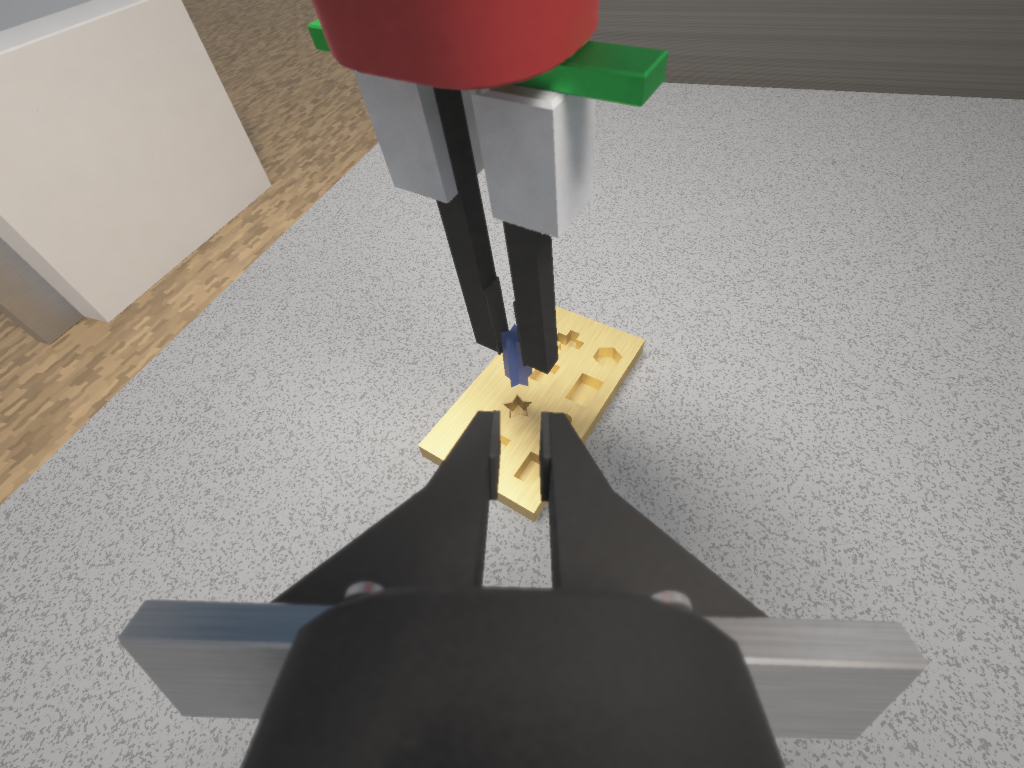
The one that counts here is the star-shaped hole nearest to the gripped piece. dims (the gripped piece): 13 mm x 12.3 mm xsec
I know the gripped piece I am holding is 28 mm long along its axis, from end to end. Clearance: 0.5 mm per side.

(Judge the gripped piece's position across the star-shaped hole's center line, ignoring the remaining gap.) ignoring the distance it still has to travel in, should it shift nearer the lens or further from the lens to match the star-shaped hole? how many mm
further from the lens, 5.2 mm
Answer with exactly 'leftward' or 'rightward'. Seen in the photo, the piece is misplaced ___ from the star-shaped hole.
rightward
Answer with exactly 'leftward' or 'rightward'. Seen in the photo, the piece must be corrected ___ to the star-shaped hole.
leftward
